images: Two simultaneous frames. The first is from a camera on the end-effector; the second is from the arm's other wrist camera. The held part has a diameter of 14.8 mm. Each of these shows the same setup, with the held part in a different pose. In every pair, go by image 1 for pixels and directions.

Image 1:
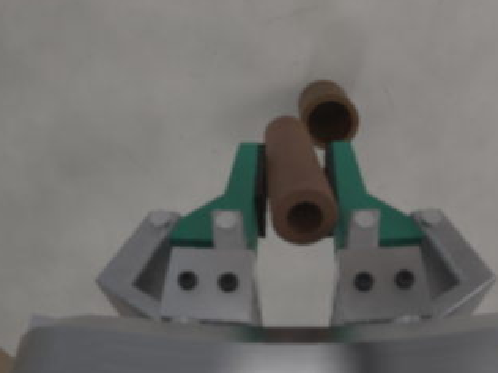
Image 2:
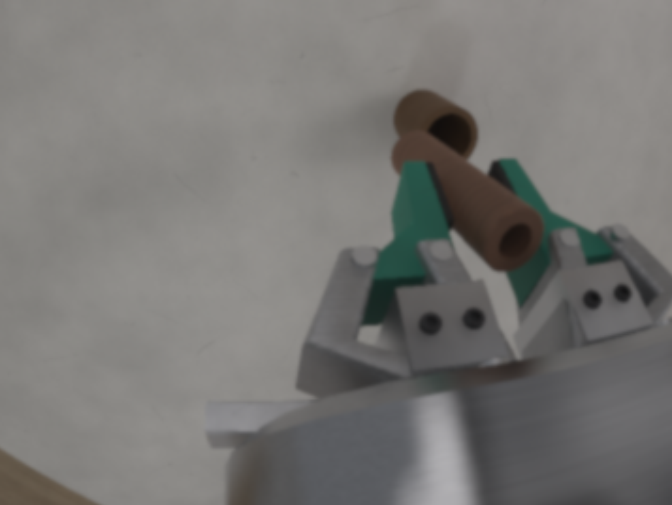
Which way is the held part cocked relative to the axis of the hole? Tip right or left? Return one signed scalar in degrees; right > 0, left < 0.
-3

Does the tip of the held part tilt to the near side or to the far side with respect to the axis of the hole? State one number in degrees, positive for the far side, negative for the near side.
-1
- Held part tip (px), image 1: [285, 136]
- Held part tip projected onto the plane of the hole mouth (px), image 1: [285, 125]
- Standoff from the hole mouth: 12 mm

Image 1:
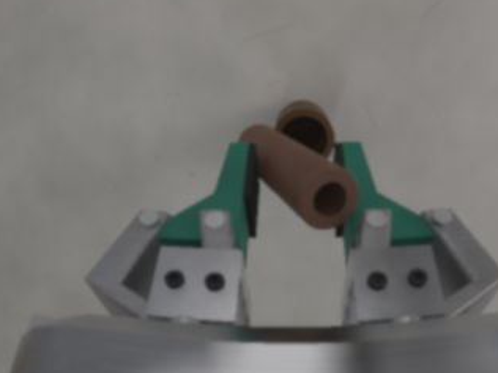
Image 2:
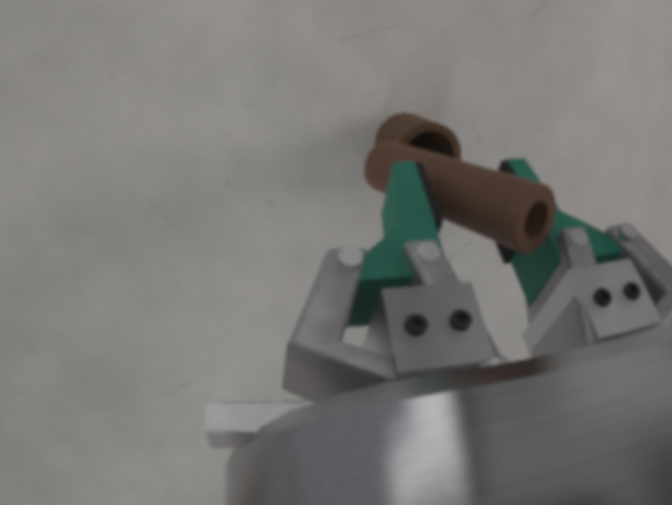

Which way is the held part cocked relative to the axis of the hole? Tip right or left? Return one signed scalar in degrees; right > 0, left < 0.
-21

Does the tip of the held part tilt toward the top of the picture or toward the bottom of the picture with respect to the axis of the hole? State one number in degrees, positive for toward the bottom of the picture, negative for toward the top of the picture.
-1
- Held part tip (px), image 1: [258, 145]
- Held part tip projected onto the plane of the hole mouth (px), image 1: [259, 142]
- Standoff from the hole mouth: 5 mm

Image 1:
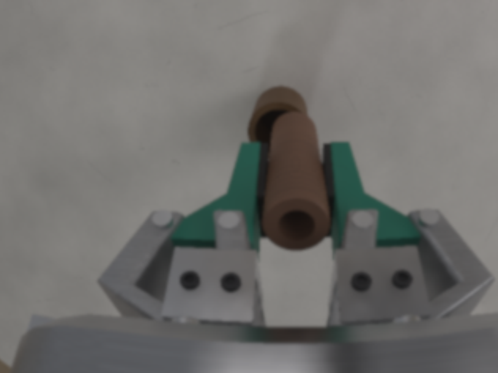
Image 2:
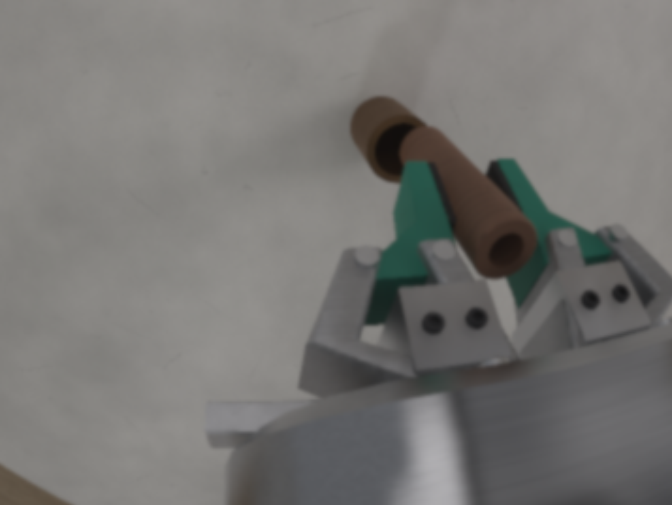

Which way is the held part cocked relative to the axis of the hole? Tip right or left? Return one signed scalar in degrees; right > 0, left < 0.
-1

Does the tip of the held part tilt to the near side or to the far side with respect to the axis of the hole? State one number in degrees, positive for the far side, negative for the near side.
-4
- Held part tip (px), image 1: [294, 132]
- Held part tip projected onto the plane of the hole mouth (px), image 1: [294, 128]
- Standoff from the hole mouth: 5 mm

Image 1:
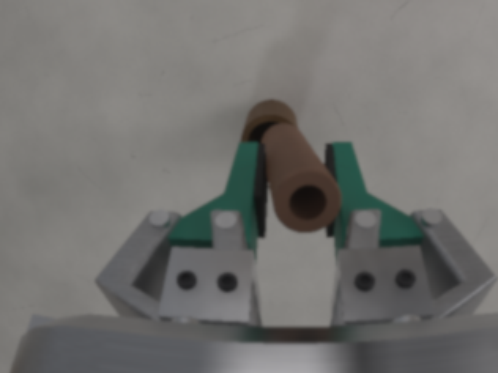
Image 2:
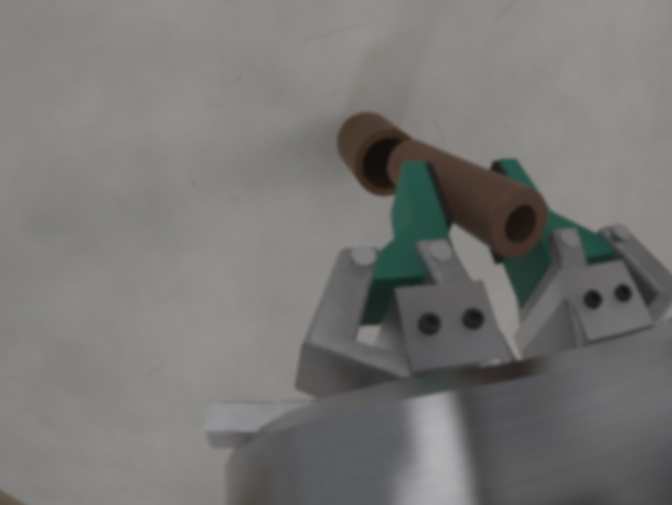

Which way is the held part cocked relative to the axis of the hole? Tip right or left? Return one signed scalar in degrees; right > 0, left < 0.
-5

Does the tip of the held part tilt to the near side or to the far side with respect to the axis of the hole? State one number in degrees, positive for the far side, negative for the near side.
4
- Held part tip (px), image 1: [283, 144]
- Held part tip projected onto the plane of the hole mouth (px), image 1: [283, 138]
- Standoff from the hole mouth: 8 mm
